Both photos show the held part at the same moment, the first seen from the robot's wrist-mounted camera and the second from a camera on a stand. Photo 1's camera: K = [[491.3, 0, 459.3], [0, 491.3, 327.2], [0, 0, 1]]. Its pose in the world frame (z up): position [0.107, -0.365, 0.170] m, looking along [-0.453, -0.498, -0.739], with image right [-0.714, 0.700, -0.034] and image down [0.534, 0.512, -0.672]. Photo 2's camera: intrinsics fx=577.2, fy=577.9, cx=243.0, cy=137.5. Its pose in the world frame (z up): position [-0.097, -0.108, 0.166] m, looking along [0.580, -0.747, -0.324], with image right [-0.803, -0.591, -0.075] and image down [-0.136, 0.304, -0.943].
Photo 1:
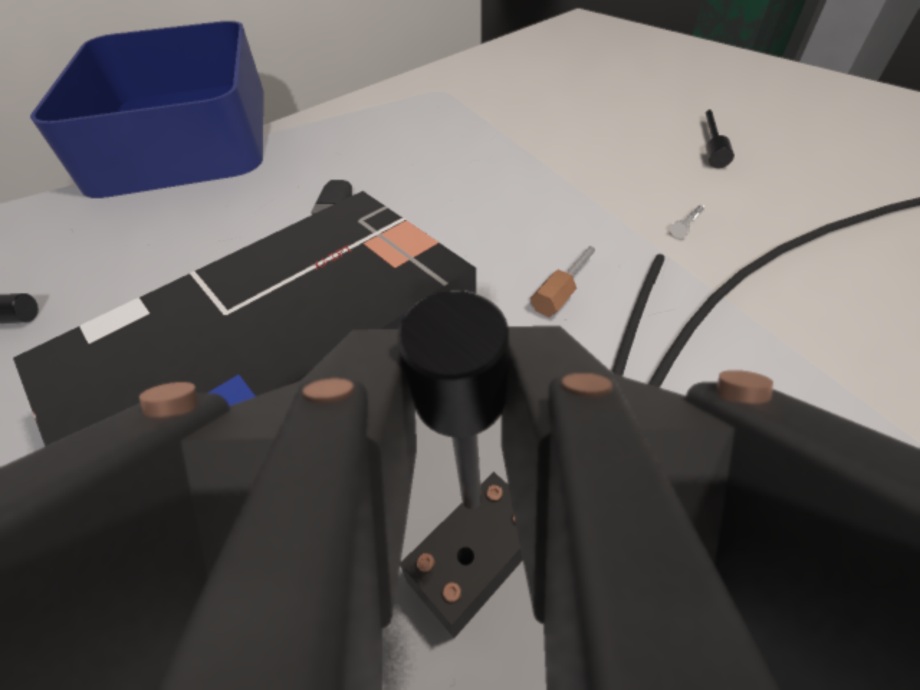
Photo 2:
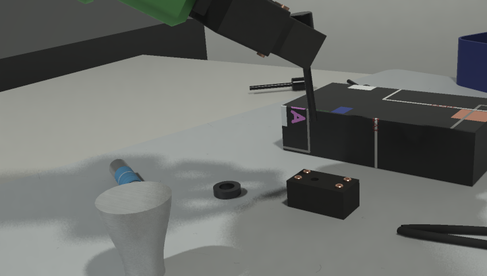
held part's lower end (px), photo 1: (471, 499)
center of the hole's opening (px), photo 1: (465, 556)
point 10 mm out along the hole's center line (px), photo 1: (464, 544)
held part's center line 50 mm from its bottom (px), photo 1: (459, 390)
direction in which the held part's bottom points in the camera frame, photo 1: [0.06, 0.61, 0.79]
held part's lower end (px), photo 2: (313, 120)
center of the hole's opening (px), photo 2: (314, 179)
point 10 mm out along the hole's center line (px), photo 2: (314, 164)
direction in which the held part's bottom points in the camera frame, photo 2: [0.16, 0.94, 0.31]
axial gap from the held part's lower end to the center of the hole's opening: 39.8 mm
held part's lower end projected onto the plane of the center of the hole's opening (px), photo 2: (315, 180)
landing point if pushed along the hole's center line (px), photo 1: (473, 555)

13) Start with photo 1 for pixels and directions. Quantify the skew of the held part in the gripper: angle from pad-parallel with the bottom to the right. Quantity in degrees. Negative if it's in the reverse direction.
2.8

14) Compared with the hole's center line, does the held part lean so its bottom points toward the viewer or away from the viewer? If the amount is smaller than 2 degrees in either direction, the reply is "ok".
away

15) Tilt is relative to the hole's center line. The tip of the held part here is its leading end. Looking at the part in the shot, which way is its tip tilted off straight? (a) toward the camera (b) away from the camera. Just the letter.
b

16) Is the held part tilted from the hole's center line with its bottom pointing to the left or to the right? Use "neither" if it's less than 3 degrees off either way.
neither

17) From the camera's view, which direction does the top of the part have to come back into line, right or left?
Right

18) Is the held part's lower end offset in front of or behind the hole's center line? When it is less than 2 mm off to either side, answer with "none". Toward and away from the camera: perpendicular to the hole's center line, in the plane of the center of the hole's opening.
none

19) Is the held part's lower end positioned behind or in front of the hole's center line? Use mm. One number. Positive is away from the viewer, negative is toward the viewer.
0.0

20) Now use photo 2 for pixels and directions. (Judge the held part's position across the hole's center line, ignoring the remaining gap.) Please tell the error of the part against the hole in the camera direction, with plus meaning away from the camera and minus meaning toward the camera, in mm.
-2.3 mm

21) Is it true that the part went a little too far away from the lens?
No
